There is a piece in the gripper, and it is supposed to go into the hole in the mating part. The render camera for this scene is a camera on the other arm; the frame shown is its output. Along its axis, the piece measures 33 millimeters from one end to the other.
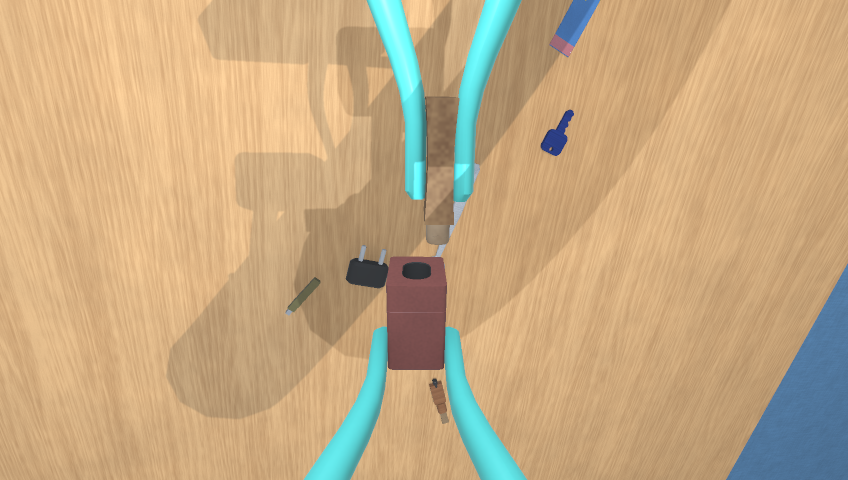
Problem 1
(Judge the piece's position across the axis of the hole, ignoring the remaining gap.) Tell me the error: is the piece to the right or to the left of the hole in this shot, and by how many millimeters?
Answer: To the right, 5 millimeters
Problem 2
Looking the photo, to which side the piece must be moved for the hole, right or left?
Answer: Left
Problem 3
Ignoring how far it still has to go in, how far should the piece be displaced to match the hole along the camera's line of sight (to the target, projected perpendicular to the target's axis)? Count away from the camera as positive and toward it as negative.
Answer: -1 mm
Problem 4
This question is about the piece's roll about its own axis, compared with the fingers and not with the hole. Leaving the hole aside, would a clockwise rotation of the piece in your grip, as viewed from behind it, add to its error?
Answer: No
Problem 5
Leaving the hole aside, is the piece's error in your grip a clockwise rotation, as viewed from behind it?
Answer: No
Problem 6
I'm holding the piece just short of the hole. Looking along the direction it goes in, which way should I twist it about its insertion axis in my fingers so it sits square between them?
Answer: Clockwise
